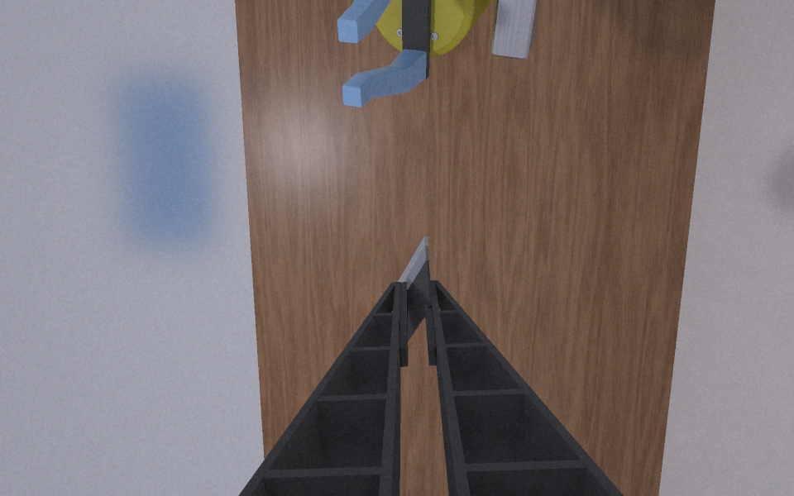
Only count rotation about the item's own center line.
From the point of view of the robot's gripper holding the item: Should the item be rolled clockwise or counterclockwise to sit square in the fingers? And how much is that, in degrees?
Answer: 25° counterclockwise
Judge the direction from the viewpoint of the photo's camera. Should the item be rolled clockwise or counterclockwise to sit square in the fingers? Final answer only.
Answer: Counterclockwise
